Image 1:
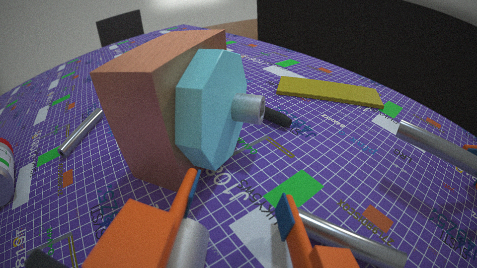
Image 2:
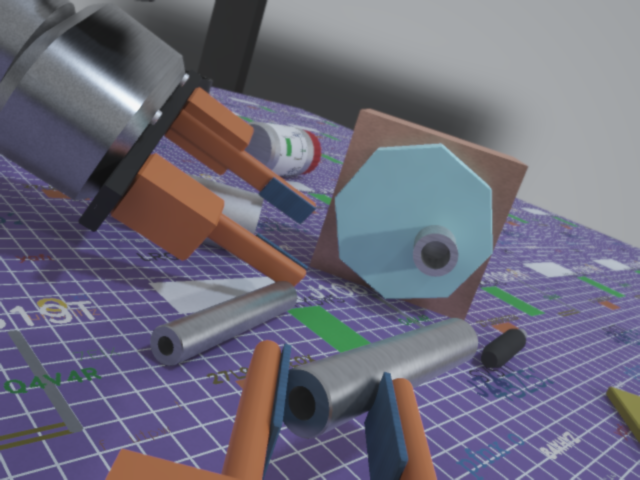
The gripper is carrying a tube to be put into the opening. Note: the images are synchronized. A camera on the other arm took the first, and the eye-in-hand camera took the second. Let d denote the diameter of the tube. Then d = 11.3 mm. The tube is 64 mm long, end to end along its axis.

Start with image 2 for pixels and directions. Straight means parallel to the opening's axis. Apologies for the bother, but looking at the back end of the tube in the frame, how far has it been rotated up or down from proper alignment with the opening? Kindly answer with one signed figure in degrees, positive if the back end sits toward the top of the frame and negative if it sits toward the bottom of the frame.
+10°
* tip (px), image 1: [398, 128]
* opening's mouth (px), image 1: [262, 110]
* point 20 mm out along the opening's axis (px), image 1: [295, 115]
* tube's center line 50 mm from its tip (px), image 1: [467, 161]
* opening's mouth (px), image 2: [435, 255]
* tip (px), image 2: [456, 340]
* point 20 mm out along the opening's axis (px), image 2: [436, 269]
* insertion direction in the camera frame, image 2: [0.17, -0.21, 0.96]
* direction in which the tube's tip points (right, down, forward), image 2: [0.57, 0.00, 0.82]
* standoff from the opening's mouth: 84.6 mm
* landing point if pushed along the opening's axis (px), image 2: [445, 254]
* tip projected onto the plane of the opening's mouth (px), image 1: [263, 105]
